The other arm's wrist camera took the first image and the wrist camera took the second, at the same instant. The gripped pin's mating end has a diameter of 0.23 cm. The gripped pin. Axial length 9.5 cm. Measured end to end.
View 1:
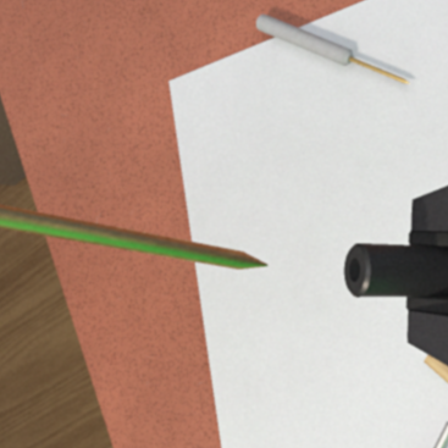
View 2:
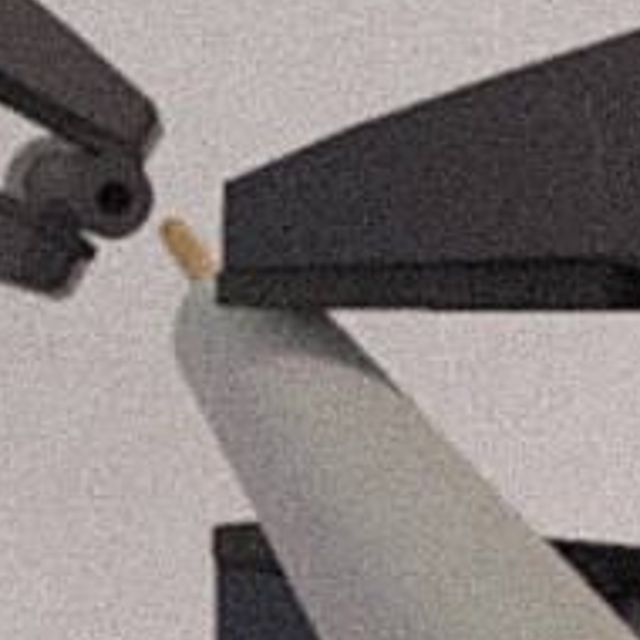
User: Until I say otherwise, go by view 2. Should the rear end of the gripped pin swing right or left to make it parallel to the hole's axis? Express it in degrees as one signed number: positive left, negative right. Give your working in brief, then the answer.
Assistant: Leading end at (167, 223)
50 mm back along its center line: (290, 395)
If it were straight, that would be at (400, 280)
The difference has a component of 105.7 px left
At about 19.07 px/mm, that's 105.7 / 19.07 = 5.5 mm
Its rear end leans asin(5.5 / 50) = 6° that way, so its leading end points right
Answer: -6

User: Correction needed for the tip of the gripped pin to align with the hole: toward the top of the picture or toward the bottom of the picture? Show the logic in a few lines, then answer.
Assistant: Leading end at (167, 223), hole at (114, 198)
Gap along the axis ≈ 10.4 mm
Pushed straight in, it lands at (137, 216)
Its miss has a component of 18.1 px toward the bottom of the picture
Scale that way ≈ 12.43 px/mm
Offset = 18.1 / 12.43 = 1.5 mm
Answer: Up

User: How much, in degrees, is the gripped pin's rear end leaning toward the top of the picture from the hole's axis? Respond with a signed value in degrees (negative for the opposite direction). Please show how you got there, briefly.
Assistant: Leading end at (167, 223)
50 mm back along its center line: (290, 395)
If it were straight, that would be at (400, 280)
The difference has a component of 113.6 px toward the bottom of the picture
At about 19.9 px/mm, that's 113.6 / 19.9 = 5.7 mm
Its rear end leans asin(5.7 / 50) = 7° that way, so its leading end points toward the top of the picture
Answer: -7
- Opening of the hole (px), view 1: (354, 270)
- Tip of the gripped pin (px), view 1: (267, 265)
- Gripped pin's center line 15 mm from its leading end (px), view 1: (137, 241)
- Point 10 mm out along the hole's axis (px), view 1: (277, 268)
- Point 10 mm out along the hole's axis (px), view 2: (142, 204)
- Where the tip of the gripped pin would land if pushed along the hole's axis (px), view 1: (346, 266)
